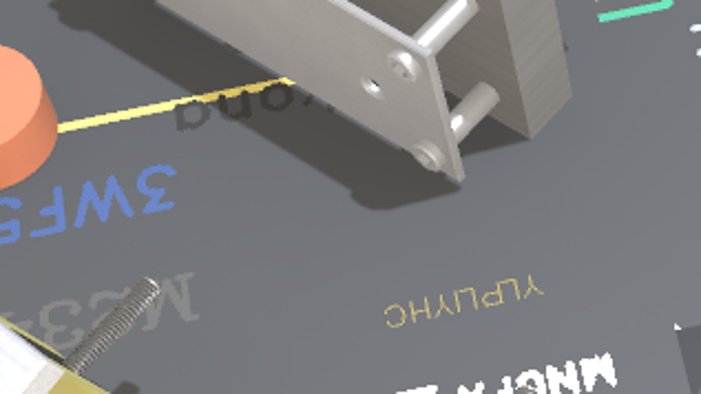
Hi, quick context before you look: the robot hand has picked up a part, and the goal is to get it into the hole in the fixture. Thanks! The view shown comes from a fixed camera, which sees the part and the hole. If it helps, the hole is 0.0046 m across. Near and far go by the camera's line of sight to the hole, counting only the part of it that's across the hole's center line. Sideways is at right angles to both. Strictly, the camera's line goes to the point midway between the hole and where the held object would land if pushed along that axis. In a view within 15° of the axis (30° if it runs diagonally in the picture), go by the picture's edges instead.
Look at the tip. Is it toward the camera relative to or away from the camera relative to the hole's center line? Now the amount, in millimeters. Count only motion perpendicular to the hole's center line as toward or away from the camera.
8 mm toward
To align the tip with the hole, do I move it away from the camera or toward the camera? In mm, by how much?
8 mm away
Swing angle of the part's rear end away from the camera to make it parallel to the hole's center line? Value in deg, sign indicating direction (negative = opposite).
-1
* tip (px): [152, 284]
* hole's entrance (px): [372, 87]
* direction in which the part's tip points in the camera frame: [0.54, -0.69, 0.47]
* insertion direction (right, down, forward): [0.55, -0.68, 0.49]
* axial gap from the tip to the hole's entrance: 55 mm
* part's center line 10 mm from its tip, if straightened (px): [110, 327]
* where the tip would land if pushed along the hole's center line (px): [372, 64]
